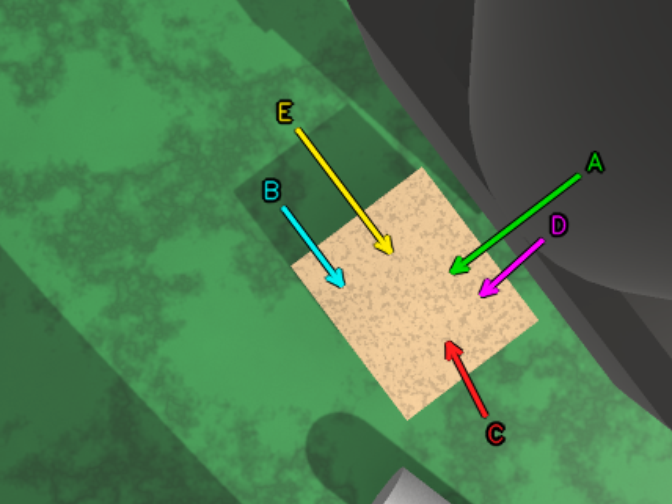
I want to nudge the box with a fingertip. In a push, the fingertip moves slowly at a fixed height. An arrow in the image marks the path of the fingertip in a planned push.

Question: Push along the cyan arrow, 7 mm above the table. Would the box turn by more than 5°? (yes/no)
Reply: yes
